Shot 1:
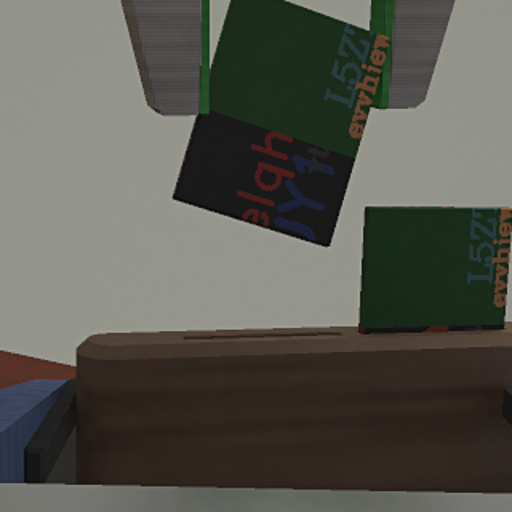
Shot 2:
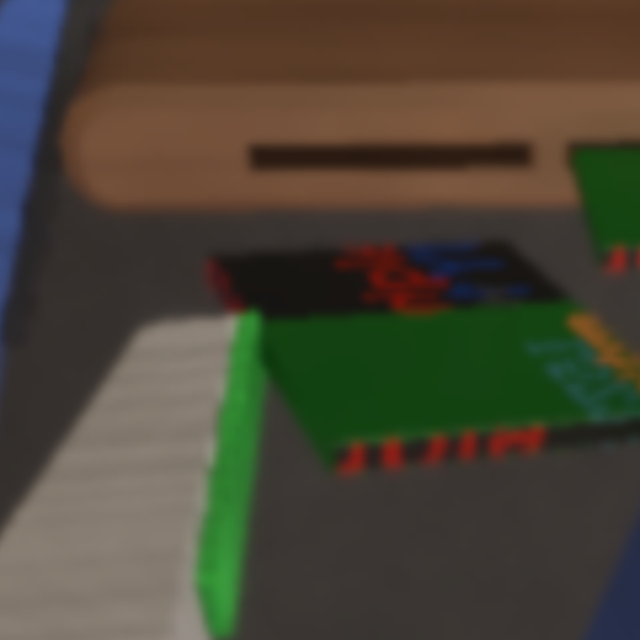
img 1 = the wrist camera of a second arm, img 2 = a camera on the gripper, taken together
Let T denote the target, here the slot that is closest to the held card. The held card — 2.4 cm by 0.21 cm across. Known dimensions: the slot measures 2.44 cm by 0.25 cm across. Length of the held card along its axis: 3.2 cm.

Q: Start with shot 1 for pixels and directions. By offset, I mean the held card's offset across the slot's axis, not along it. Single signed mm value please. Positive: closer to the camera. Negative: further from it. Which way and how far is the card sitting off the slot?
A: 1.6
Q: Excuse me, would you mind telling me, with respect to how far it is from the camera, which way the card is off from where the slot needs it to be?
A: Too near the camera
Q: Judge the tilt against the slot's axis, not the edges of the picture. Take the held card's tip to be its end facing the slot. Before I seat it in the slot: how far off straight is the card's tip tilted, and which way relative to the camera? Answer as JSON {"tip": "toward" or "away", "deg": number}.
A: {"tip": "toward", "deg": 11}
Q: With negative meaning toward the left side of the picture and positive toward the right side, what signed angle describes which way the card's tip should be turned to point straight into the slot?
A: +15°
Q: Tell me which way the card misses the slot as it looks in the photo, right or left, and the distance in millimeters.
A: Left, 2.4 millimeters
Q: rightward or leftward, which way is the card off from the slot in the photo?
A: leftward
